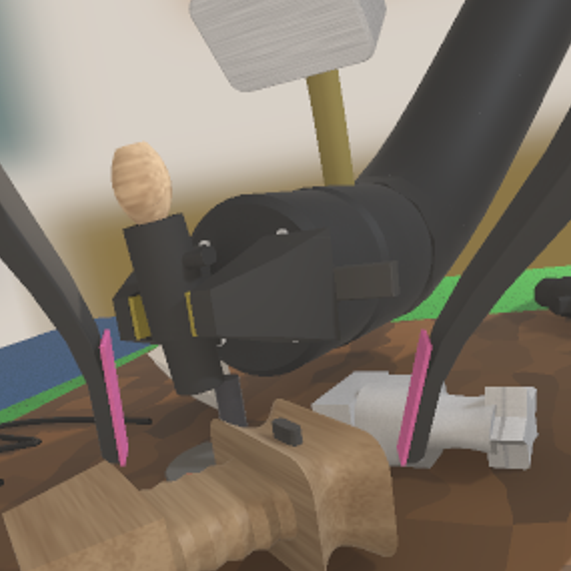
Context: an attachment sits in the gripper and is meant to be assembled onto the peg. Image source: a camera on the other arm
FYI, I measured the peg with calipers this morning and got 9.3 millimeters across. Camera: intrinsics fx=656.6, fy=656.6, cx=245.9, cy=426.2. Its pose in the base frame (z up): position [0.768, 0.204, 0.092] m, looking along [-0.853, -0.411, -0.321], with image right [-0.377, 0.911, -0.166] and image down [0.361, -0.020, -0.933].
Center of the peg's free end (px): (225, 377)
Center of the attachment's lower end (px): (200, 386)
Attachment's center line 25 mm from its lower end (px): (179, 314)
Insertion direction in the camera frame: [0.17, 0.93, 0.32]
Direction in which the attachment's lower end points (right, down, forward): [0.25, 0.90, 0.35]
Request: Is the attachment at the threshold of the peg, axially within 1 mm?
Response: Yes
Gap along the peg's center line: 0.9 mm
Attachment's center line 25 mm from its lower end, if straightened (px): (186, 312)
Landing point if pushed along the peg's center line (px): (201, 388)
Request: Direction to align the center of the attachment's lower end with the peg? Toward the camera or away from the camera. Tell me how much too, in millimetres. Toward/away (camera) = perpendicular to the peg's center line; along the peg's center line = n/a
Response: Can't tell exactly from this view: probably between 7.0 mm away and 19.0 mm away. I'd look again from closer, or from another side.
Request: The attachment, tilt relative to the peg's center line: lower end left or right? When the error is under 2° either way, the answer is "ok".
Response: Right
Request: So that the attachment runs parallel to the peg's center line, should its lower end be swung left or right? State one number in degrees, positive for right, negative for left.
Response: -5
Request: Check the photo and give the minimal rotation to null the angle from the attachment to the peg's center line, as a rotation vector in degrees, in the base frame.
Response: [-4, -4, 0]
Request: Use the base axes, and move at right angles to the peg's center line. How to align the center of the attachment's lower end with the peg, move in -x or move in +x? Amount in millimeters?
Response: -x, 12.0 mm
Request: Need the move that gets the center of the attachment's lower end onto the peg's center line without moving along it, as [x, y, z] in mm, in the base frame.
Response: [-12.0, 3.7, 0.0]
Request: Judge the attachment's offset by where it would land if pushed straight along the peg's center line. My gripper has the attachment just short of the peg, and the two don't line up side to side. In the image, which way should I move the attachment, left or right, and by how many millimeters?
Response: Right, 8.9 mm
